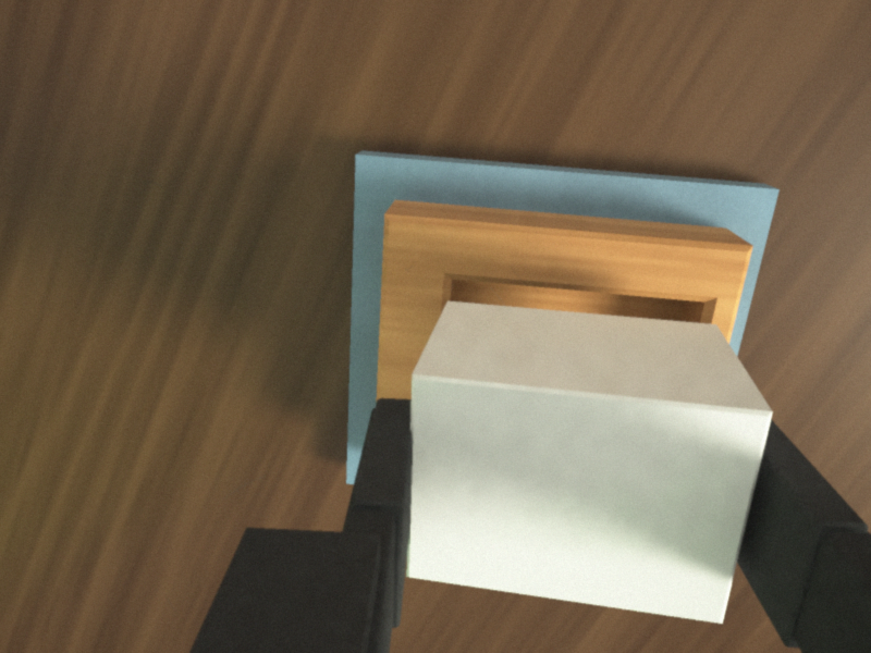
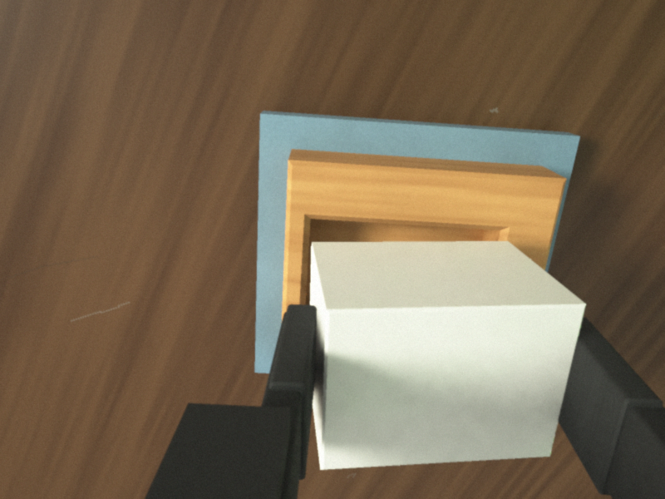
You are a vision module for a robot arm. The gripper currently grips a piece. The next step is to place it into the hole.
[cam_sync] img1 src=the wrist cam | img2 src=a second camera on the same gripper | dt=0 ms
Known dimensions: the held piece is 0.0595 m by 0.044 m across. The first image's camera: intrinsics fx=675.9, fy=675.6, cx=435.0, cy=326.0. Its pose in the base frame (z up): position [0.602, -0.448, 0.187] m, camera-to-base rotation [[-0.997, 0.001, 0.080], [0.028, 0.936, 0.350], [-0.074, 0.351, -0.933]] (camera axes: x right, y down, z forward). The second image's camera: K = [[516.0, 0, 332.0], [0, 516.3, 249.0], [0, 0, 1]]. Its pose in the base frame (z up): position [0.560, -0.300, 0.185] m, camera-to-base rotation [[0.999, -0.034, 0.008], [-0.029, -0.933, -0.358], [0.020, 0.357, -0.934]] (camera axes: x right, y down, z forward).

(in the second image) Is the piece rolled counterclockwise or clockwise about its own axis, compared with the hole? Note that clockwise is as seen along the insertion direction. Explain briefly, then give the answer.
Across its leading end, its midline runs from (311, 309) to (494, 305)
Matched to the hole, that would run from (312, 305) to (493, 308)
So it's rolled about 2° counterclockwise
So: Counterclockwise
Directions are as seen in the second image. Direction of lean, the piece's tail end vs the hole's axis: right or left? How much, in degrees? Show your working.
Leading end at (405, 307)
30 mm back along its center line: (433, 360)
If it were straight, that would be at (422, 360)
The difference has a component of 10.1 px right
At about 3.9 px/mm, that's 10.1 / 3.9 = 2.6 mm
Its tail end leans asin(2.6 / 30) = 5° that way, so its leading end points left
So: 5 degrees right
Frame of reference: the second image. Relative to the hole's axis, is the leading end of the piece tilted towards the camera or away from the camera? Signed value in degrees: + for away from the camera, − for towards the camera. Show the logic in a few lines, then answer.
If it were straight, the piece would be seen about 29° from end-on
It's seen about 31° from end-on
Its tail end leans 31 - 29 = 2° away from the camera, so its leading end points towards the camera
So: -2
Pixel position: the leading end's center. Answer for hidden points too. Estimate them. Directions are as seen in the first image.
(568, 398)
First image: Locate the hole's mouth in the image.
(565, 378)
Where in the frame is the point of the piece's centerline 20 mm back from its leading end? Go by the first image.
(569, 440)
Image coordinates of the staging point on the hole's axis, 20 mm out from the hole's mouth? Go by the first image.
(574, 416)
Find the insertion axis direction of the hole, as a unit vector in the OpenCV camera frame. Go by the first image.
[0.07, -0.35, 0.93]
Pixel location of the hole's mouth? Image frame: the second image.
(398, 291)
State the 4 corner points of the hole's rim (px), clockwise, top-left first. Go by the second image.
(310, 220), (502, 232), (477, 355), (302, 346)
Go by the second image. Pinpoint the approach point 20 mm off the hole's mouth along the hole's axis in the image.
(408, 321)
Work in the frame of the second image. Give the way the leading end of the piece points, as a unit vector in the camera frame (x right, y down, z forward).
[-0.11, -0.36, 0.93]
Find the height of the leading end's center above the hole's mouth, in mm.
11.1
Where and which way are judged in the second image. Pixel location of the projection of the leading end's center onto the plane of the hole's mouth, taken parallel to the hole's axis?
(400, 291)
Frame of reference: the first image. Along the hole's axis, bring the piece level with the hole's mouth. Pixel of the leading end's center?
(563, 379)
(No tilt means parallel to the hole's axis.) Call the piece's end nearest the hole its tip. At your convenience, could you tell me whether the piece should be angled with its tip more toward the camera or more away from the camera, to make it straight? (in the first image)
Toward
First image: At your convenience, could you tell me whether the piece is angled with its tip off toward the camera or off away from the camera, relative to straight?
Away
